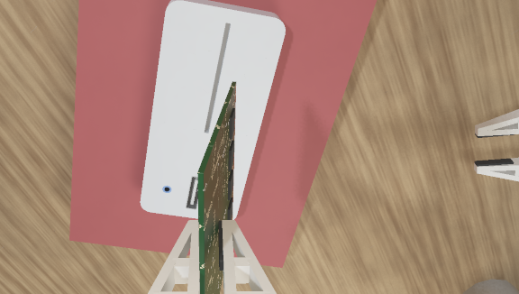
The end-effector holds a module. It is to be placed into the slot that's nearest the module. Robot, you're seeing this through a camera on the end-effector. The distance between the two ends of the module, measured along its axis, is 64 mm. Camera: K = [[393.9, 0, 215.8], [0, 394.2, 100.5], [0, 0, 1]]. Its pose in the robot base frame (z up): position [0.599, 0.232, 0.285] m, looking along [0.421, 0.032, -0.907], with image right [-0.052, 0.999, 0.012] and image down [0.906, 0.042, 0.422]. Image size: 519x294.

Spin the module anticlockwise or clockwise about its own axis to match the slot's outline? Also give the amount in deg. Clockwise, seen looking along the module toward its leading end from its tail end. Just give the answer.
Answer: clockwise, 10°
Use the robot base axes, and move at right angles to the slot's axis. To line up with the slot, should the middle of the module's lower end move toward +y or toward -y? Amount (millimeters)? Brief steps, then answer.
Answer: Move to the right ≈ -5.7 mm, along [-0.11, 0.99, 0.00]
Move further from the camera ≈ -1.4 mm, along [0.99, 0.11, 0.00]
y: -5.7 × 0.99 + -1.4 × 0.11 = -5.8 mm
Answer: -y, 5.8 mm
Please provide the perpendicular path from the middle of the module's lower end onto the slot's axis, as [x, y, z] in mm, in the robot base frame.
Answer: [-0.8, -5.8, 0.0]
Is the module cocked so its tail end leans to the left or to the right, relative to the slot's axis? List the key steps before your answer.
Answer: Leading end at x=232, y=161
50 mm back along its center line: x=211, y=246
If it were straight, that would be at x=240, y=249
The difference has a component of 28.9 px to the left
At about 3.1 px/mm, that's 28.9 / 3.1 = 9.3 mm
Its tail end leans asin(9.3 / 50) = 11° that way, so its leading end points to the right
Answer: left
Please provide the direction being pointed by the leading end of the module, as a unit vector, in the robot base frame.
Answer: [0.00, 0.19, -0.98]
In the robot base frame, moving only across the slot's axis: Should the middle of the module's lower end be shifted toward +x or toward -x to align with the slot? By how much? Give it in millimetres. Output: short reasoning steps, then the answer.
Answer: Move to the right ≈ -5.7 mm, along [-0.11, 0.99, 0.00]
Move further from the camera ≈ -1.4 mm, along [0.99, 0.11, 0.00]
x: -5.7 × -0.11 + -1.4 × 0.99 = -0.8 mm
Answer: -x, 0.8 mm
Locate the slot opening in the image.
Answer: x=216, y=81
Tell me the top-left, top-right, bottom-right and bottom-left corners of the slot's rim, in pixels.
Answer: x=225, y=23, x=230, y=24, x=208, y=132, x=204, y=132
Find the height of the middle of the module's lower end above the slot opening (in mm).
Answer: 90.3 mm
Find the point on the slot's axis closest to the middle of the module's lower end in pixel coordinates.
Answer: x=219, y=159
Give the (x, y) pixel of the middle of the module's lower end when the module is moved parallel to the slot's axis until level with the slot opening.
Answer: x=225, y=83
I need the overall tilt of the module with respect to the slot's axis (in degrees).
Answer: 11°
